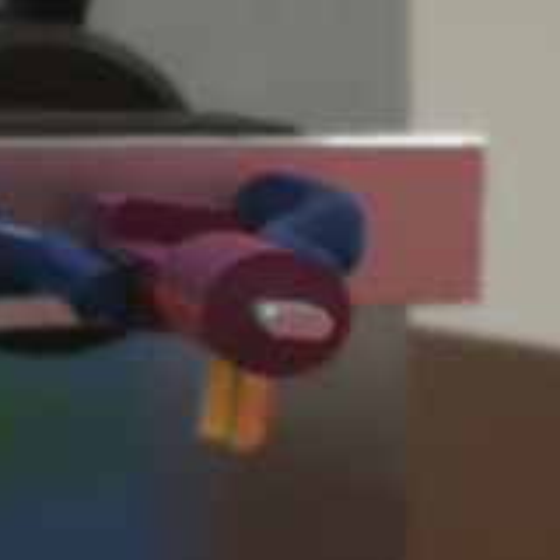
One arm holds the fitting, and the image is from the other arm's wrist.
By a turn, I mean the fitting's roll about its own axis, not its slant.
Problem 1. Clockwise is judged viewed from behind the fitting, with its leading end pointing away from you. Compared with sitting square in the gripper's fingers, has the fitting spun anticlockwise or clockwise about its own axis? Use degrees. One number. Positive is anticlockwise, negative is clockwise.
+8

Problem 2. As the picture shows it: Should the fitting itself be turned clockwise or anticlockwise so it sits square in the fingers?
anticlockwise

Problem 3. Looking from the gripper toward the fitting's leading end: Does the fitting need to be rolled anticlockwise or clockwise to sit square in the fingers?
clockwise

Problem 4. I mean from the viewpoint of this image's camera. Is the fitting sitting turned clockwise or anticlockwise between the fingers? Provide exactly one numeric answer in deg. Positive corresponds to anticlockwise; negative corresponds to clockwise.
-8
